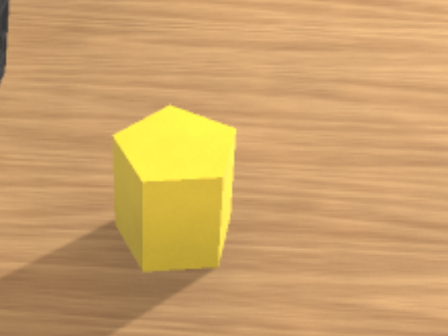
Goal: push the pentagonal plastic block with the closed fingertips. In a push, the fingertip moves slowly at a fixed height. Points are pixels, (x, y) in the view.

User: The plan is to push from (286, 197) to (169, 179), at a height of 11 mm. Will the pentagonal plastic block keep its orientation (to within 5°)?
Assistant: No.
